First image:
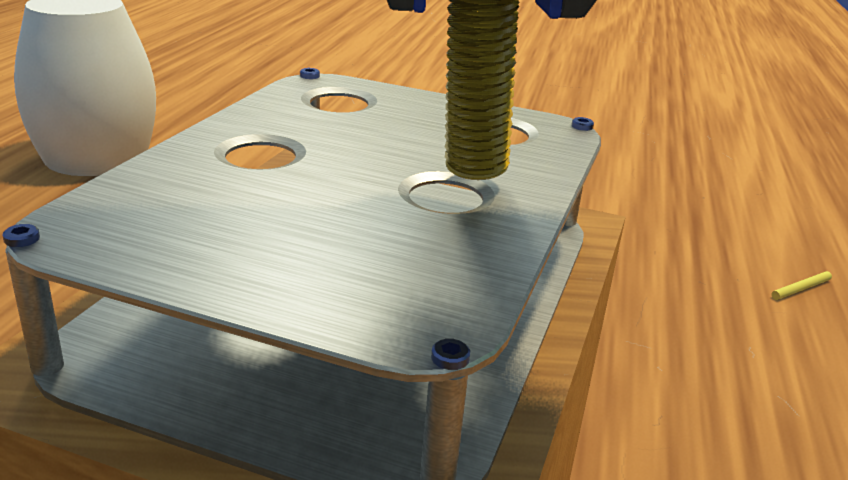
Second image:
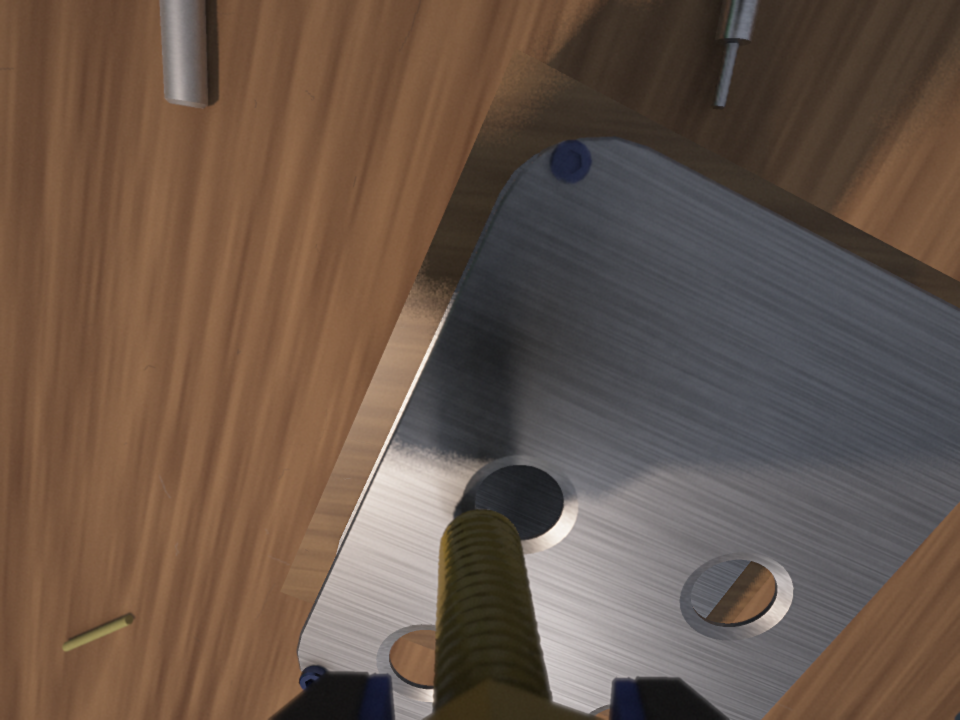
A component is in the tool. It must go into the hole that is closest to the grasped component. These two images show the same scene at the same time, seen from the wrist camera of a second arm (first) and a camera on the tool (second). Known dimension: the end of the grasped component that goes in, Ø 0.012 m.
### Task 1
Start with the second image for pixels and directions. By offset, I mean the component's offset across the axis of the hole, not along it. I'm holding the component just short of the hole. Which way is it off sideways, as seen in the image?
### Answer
Left.

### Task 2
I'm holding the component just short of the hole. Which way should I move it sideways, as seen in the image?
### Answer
Right.

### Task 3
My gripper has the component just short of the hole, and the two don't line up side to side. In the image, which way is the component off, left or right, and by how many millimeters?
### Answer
Left, 6 mm

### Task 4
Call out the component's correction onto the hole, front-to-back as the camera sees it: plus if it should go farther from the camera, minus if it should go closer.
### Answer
-4 mm

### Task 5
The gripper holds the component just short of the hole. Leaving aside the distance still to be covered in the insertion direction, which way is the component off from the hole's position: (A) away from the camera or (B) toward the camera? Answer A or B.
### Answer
A

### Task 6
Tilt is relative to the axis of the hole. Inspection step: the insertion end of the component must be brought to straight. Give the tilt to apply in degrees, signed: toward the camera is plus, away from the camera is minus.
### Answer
5.1°

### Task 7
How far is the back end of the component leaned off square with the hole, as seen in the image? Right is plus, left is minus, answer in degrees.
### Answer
4.6°
